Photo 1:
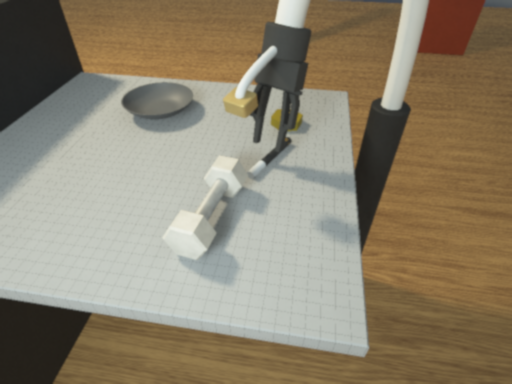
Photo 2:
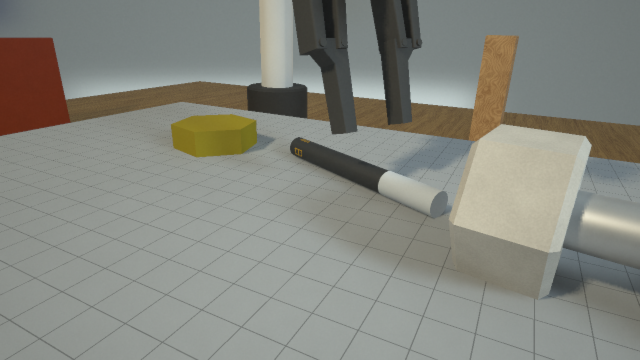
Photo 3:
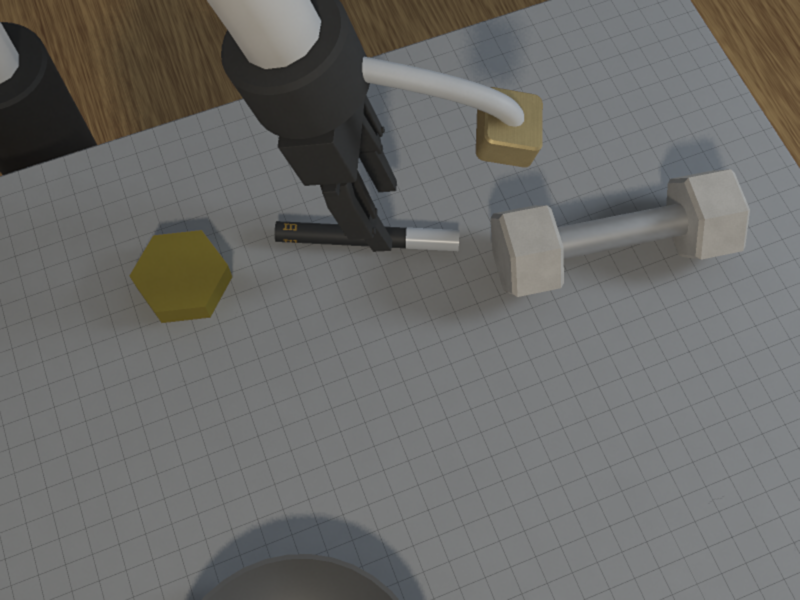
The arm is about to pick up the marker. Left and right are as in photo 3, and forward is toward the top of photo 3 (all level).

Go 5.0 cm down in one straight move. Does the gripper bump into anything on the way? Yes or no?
Yes
